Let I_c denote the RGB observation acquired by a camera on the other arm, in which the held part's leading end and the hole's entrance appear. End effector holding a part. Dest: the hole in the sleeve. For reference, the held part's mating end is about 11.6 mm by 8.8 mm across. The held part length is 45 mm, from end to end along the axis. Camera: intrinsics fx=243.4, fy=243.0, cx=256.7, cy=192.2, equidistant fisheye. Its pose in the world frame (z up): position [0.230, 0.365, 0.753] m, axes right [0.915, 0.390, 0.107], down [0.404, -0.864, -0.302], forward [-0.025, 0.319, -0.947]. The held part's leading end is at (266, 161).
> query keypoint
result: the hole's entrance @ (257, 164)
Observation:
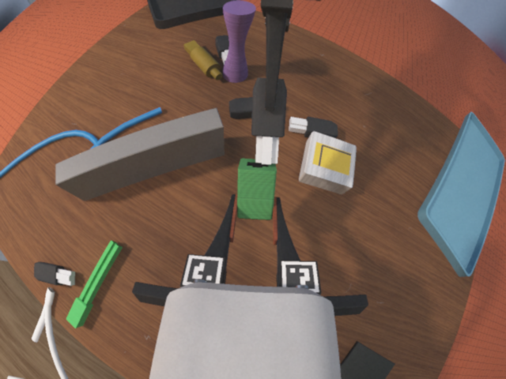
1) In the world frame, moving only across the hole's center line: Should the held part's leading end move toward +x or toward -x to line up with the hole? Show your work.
Move to the right ≈ -4.8 mm, along [0.94, 0.33, 0.10]
Move away from the viewer ≈ 0.2 mm, along [-0.16, 0.67, -0.73]
x: -4.8 × 0.94 + 0.2 × -0.16 = -4.5 mm
=> -x
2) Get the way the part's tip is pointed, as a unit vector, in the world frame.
[0.33, -0.69, -0.65]
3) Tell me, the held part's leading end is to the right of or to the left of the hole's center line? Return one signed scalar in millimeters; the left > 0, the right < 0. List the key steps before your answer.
Tip at (266, 161), hole at (257, 164)
Gap along the axis ≈ 1.9 mm
Pushed straight in, it lands at (266, 165)
Its miss has a component of 8.8 px to the right
Scale that way ≈ 1.81 px/mm
Offset = 8.8 / 1.81 = 4.9 mm
=> -4.9
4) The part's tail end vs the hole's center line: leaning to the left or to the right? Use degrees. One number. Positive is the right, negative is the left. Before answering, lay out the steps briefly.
Tip at (266, 161)
20 mm back along its center line: (268, 125)
If it were straight, that would be at (269, 125)
The difference has a component of 0.6 px to the left
At about 1.9 px/mm, that's 0.6 / 1.9 = 0.3 mm
Its tail end leans asin(0.3 / 20) = 1° that way, so its tip points to the right
=> -1
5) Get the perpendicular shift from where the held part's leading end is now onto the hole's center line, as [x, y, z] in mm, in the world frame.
[-4.6, -1.5, -0.6]
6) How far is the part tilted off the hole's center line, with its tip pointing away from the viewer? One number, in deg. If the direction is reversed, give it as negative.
-2
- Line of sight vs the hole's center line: 72°
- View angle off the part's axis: 74°
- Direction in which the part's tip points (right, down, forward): [-0.04, 0.92, 0.39]
